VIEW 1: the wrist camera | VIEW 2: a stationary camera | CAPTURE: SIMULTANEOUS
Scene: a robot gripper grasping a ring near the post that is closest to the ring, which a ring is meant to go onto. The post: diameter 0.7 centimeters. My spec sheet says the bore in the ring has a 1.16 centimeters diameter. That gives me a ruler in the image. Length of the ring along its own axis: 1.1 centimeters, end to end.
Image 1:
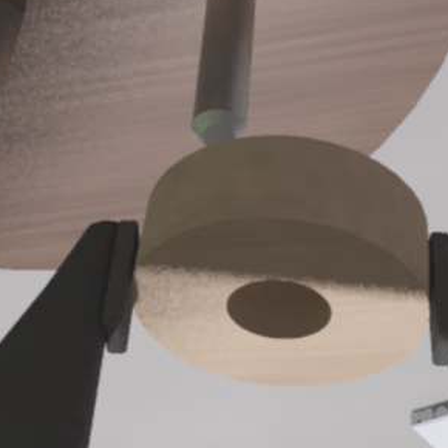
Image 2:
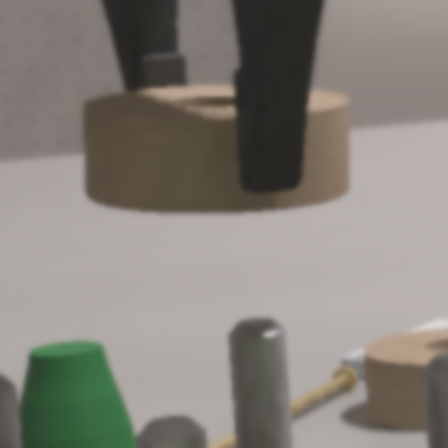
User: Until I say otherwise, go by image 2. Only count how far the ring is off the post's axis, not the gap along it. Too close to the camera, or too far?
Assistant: Too far.
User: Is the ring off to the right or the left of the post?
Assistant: It's off to the left.
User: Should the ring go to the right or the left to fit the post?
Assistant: It should go to the right.
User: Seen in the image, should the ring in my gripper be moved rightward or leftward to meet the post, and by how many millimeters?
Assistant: Rightward, 3.5 mm
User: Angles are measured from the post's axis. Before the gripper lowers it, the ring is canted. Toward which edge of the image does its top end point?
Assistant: Right
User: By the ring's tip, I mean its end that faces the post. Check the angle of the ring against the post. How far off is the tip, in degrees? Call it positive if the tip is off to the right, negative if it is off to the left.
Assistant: -3°
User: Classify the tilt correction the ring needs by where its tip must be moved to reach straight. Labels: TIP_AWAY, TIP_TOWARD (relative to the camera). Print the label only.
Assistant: TIP_TOWARD
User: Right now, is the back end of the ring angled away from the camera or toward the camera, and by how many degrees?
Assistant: Toward the camera, 2 degrees
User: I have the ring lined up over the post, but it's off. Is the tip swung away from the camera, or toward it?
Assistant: Away from the camera.
